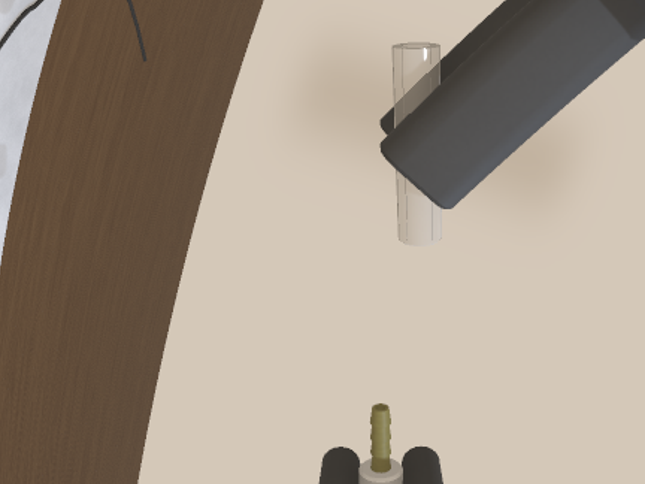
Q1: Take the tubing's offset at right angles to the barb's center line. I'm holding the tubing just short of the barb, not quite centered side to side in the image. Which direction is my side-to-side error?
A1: Rightward.
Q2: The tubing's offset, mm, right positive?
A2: 7.0 mm
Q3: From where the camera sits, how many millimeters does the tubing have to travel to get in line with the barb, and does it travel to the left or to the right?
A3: 7.0 mm, to the left
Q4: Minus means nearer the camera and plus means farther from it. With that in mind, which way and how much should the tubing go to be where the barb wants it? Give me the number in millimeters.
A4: -3.6 mm
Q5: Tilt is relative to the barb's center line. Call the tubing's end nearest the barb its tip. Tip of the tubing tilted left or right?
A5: Right
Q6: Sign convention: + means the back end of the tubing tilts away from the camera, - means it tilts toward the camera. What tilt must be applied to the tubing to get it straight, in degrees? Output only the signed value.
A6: +7
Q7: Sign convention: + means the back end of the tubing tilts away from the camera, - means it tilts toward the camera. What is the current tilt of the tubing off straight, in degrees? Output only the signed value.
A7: -7
